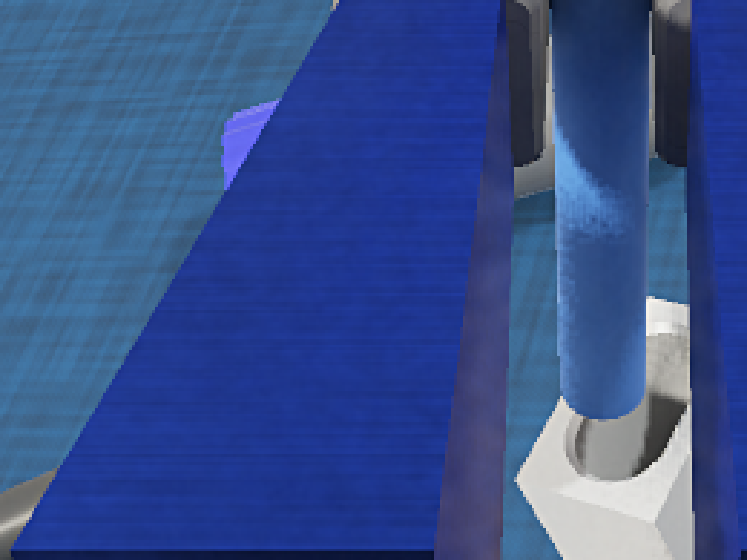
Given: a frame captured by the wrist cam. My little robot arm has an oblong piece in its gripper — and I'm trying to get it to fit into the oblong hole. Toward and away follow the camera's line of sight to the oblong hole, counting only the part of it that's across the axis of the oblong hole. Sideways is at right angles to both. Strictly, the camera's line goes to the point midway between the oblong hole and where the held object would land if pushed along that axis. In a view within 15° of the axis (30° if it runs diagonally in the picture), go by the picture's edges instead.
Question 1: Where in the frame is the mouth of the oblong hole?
(636, 399)

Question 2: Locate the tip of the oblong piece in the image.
(603, 358)

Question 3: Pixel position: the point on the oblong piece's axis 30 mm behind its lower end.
(601, 48)

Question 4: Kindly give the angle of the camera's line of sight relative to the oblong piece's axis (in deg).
38°

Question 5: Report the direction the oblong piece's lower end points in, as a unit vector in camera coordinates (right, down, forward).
[0.00, 0.79, 0.62]

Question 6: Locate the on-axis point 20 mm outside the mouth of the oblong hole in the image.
(546, 227)

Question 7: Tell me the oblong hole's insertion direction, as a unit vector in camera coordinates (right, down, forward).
[0.31, 0.74, 0.60]

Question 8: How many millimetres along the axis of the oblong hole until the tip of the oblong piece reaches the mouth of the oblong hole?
6.9 mm

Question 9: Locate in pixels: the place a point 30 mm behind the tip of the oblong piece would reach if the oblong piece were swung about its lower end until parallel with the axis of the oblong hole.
(450, 70)

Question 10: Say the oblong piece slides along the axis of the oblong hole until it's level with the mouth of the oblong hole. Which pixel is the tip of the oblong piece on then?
(633, 415)

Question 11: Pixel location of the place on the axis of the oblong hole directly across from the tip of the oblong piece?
(607, 343)

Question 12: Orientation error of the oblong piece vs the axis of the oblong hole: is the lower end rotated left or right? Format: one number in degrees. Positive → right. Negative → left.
-17

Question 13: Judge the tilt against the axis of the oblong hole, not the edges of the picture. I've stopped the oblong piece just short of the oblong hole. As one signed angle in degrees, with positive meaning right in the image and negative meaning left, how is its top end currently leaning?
17°

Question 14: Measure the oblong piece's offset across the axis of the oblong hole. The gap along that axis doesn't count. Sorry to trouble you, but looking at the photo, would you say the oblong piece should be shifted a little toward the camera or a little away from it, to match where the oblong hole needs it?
away

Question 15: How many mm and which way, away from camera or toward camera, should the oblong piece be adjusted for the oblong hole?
1.1 mm away from the camera.

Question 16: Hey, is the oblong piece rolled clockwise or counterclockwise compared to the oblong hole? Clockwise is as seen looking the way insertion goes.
counterclockwise

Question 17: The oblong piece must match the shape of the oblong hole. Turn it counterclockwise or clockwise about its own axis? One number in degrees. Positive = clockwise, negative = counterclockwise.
+28
